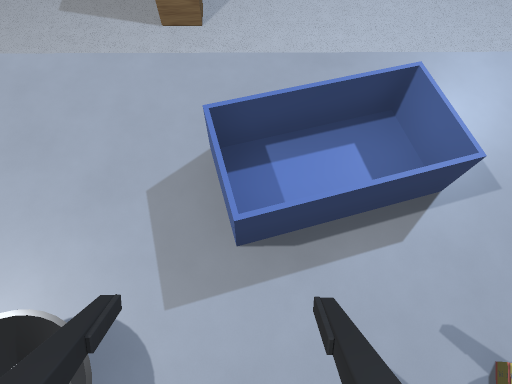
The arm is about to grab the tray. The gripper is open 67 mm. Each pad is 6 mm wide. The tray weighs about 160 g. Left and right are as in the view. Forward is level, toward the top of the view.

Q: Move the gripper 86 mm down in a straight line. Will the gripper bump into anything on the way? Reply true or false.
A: false
